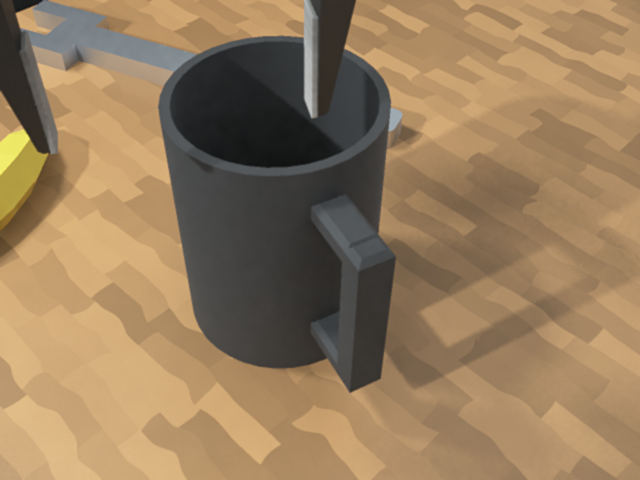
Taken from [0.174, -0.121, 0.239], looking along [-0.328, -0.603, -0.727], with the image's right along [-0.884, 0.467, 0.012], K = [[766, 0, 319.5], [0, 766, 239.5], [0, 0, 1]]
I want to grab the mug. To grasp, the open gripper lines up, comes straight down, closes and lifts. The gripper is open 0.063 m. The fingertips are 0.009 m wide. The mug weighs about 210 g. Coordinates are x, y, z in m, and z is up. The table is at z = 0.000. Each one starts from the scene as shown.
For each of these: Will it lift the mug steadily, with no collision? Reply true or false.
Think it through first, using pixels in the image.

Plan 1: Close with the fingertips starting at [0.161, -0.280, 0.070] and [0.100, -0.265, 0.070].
Open fingertips: [97, 271] and [307, 236]
Their height above the table: 0.070 m
Way in: a finger hits the mug at [308, 172].
Answer: false

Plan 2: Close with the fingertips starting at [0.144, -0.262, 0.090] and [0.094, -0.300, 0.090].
Open fingertips: [163, 244] and [272, 113]
Their height above the table: 0.090 m
Way in: clear.
The fingers overlap it by 0.005 m from their tips.
Width at the pads: 0.003 m
Once gripped, the pads press on it head-on.
Weight: about 210 g
Center of mass: [287, 231], 0.031 m horizontally from the middle of where it's gripped
The pads can hold that.
Answer: true

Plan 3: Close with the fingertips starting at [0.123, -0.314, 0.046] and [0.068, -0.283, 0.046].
Open fingertips: [187, 215] and [363, 219]
Their height above the table: 0.046 m
Way in: a finger hits the mug at [169, 95].
Answer: false

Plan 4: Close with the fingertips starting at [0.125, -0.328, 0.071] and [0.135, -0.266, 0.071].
Open fingertips: [157, 137] and [197, 269]
Their height above the table: 0.071 m
Way in: clear.
The fingers overlap it by 0.024 m from their tips.
They meet a corner or a slope.
That's too steep for friction to hold.
Answer: false

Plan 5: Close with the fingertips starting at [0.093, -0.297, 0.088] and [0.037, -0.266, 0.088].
Open fingertips: [282, 124] and [482, 128]
Their height above the table: 0.088 m
Way in: clear.
The fingers overlap it by 0.008 m from their tips.
Width at the pads: 0.004 m
Once gripped, the pads press on it head-on.
Weight: about 210 g
Center of mass: [287, 231], 0.031 m horizontally from the middle of where it's gripped
The pads can hold that.
Answer: true
